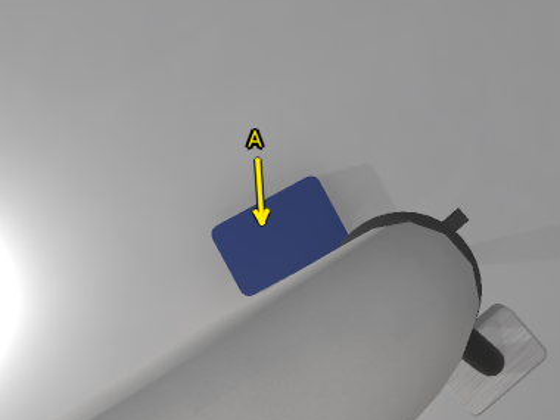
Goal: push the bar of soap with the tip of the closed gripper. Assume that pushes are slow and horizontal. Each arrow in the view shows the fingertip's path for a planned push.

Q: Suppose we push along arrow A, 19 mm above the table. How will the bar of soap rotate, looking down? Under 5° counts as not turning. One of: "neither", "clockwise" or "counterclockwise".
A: counterclockwise
